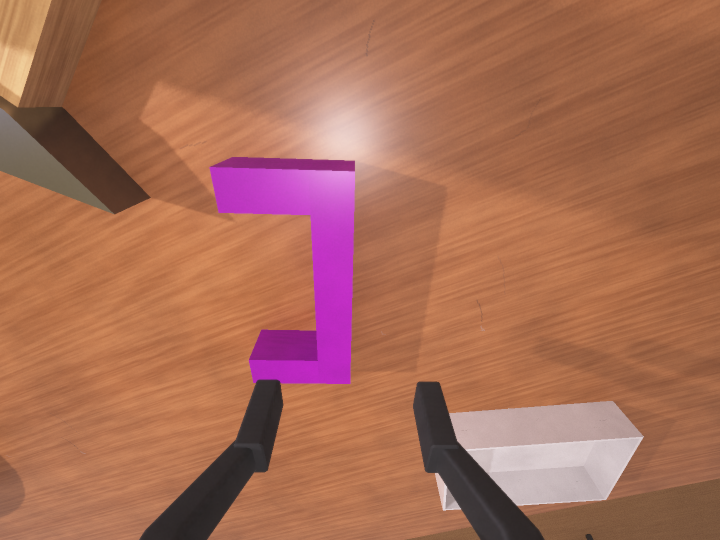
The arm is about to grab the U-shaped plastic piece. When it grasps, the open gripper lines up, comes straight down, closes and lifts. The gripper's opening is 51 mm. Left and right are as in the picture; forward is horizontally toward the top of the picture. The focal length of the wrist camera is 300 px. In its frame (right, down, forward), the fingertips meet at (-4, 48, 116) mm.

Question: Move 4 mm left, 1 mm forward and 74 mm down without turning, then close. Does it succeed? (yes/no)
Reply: yes
